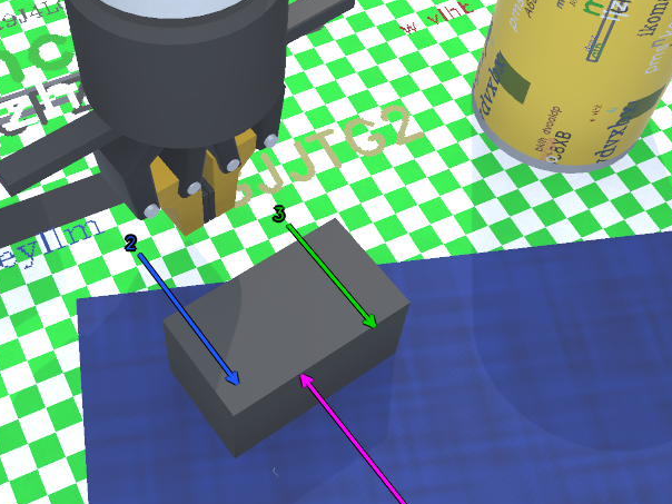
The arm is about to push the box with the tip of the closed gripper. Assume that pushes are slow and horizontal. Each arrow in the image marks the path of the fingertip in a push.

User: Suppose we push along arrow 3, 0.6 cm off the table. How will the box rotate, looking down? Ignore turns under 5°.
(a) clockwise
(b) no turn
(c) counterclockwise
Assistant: a
